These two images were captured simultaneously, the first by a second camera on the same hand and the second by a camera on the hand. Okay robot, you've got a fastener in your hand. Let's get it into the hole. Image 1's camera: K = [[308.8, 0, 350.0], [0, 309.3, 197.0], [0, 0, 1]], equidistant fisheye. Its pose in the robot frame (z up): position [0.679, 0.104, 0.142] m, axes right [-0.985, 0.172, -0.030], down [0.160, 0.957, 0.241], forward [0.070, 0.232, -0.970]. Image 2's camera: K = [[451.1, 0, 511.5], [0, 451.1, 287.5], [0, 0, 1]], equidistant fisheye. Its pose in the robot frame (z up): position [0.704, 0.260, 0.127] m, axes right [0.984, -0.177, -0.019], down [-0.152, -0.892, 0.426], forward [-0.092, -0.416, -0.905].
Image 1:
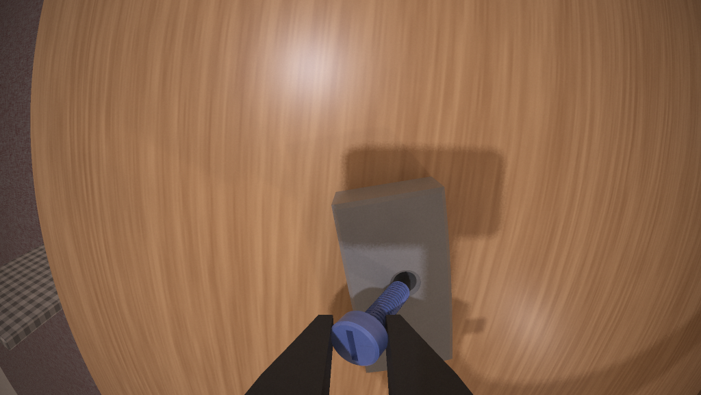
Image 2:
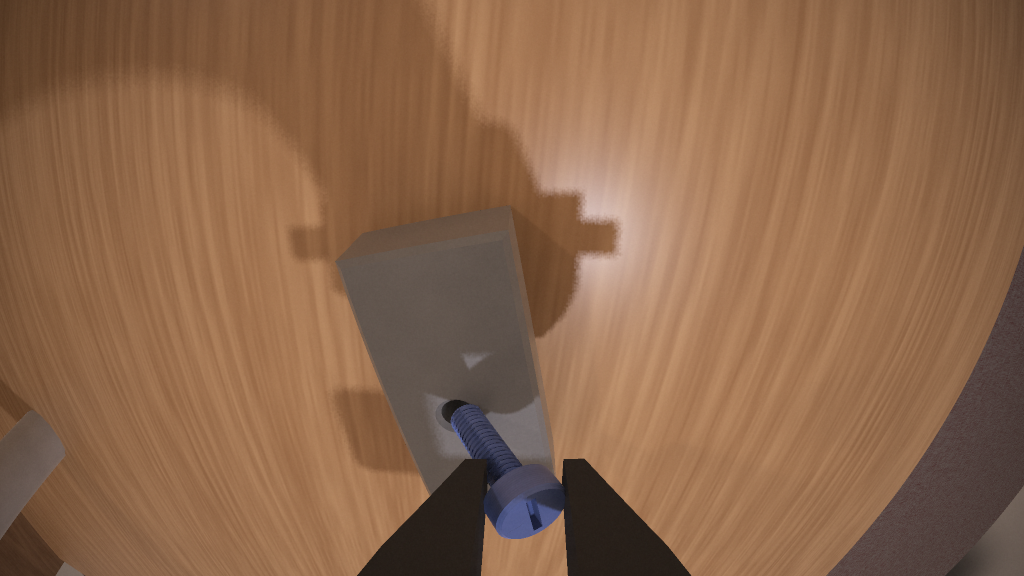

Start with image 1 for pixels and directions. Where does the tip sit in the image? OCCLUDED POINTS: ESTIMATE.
[399, 290]

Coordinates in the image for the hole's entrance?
[405, 283]

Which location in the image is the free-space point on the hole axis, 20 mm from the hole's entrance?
[412, 309]

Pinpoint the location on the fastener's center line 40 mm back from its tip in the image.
[352, 345]

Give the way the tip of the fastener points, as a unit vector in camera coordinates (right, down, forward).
[0.51, -0.22, 0.83]

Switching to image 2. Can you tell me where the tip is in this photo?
[465, 417]

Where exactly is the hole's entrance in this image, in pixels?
[457, 416]

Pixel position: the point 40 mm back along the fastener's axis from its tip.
[533, 513]

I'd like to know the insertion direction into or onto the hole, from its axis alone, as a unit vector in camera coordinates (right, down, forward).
[0.02, -0.43, 0.90]

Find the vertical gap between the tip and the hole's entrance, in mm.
2.3 mm

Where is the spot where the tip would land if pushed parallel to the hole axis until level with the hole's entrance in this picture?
[466, 411]

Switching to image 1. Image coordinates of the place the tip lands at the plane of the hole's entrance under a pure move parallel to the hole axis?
[399, 288]

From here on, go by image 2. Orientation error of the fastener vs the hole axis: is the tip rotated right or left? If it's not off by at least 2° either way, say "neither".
left

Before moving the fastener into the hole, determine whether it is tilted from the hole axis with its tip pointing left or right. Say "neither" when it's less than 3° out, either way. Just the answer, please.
left

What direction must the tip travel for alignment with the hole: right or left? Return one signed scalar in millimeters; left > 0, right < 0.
+2.2

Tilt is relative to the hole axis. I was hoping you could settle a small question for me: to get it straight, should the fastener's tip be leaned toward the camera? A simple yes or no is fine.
Yes

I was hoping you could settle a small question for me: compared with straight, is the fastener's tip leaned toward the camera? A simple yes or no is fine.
No

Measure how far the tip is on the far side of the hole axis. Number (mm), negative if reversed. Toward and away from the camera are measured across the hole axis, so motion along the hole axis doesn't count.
-2.5
